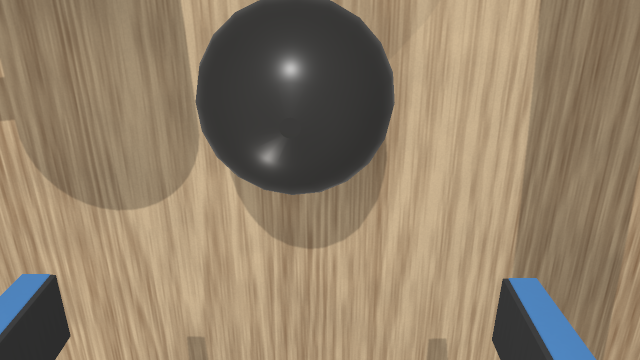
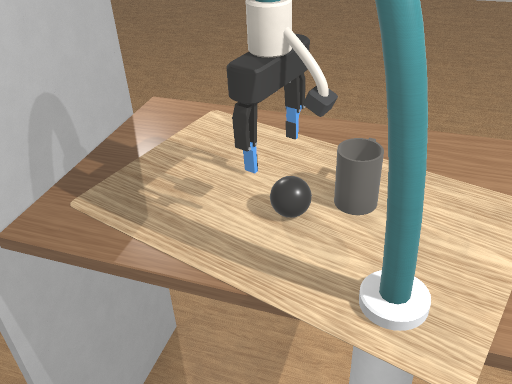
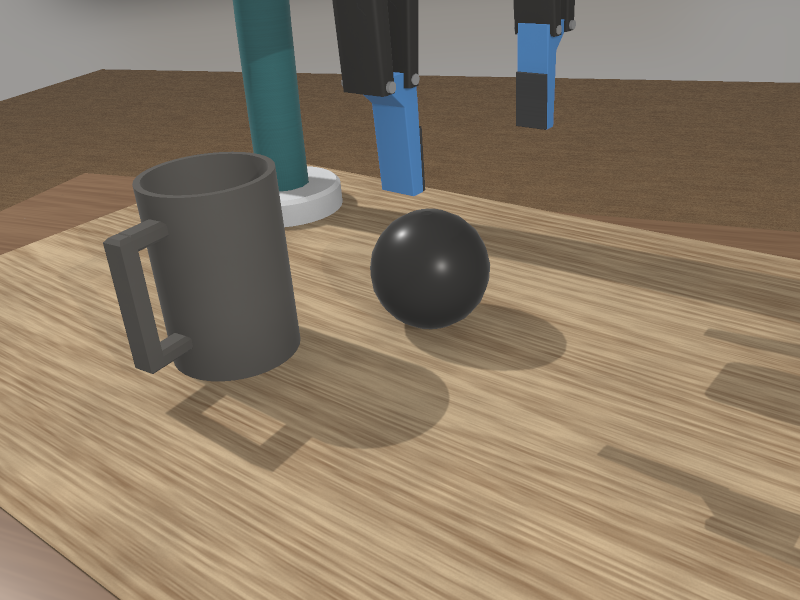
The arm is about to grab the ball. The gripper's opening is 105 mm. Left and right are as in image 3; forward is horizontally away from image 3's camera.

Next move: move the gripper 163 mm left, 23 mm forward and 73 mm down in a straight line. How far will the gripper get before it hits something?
About 86 mm
